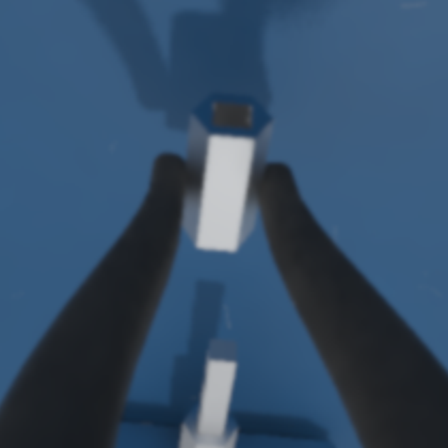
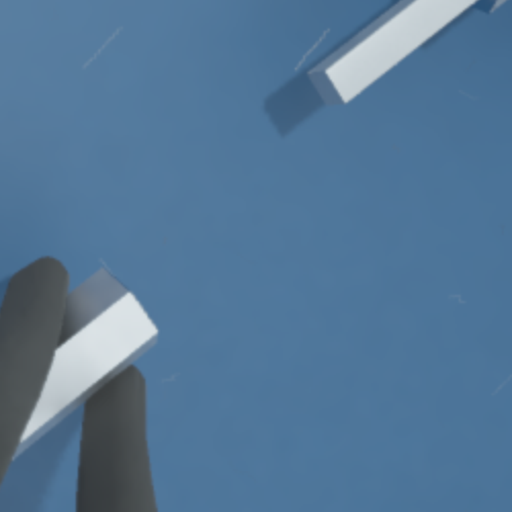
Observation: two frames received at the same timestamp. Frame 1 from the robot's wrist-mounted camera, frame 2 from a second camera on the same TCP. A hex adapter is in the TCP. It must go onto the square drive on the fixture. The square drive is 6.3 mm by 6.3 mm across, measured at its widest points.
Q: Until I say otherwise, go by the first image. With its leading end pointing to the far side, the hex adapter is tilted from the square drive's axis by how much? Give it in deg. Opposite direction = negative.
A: +0.5
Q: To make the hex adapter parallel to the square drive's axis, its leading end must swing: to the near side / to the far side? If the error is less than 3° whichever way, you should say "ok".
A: ok
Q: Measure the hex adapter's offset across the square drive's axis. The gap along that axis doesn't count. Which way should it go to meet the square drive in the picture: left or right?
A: Right
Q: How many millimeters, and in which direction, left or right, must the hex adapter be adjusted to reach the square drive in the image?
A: 5.4 mm, right
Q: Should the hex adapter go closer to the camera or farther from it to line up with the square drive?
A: Farther
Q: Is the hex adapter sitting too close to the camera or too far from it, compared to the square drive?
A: Too close
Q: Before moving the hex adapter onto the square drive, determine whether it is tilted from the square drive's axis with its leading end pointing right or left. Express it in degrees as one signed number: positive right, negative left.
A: -0.1
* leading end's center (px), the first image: (216, 226)
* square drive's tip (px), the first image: (223, 350)
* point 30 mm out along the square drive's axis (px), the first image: (237, 265)
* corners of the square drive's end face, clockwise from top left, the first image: (210, 338), (236, 340), (236, 363), (209, 360)
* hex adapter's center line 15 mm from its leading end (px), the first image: (224, 168)
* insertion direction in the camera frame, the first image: [-0.05, 0.77, 0.64]
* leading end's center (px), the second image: (131, 304)
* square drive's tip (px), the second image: (325, 88)
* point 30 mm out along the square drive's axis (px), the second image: (181, 201)
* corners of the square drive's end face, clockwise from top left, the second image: (306, 72), (325, 70), (346, 104), (326, 105)
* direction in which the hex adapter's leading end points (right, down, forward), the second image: [0.78, -0.60, 0.19]
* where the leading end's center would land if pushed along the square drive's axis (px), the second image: (364, 119)
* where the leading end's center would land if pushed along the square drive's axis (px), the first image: (196, 369)
